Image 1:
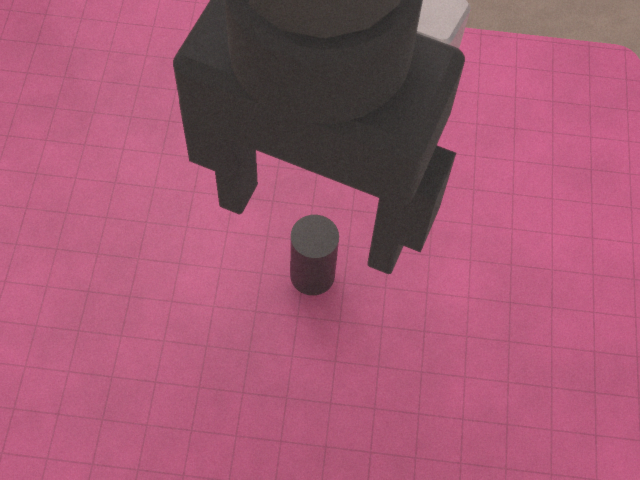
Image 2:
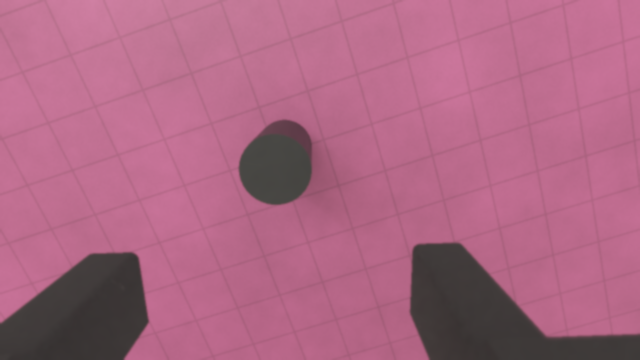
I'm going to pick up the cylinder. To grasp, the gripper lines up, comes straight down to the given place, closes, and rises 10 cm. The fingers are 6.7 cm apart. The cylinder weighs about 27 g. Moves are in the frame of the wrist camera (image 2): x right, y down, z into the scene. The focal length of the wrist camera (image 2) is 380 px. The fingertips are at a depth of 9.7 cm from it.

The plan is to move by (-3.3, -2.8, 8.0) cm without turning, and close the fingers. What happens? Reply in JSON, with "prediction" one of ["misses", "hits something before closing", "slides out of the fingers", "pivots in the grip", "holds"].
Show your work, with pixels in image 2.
Open fingertips: (154, 179) and (299, 175)
Their height above the table: 1.7 cm
Way in: a finger hits the cylinder at (298, 174).
Answer: {"prediction": "hits something before closing"}

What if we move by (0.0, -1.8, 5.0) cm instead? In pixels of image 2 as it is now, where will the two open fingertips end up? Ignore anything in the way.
(205, 203) and (379, 198)

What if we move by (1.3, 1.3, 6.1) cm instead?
(246, 277) and (407, 272)

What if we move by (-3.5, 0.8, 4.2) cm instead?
(101, 276) and (285, 271)

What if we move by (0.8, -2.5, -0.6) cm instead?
(167, 190) and (448, 182)

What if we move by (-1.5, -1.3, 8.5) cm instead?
(196, 210) and (336, 206)

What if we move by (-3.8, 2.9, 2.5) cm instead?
(63, 355) and (272, 348)
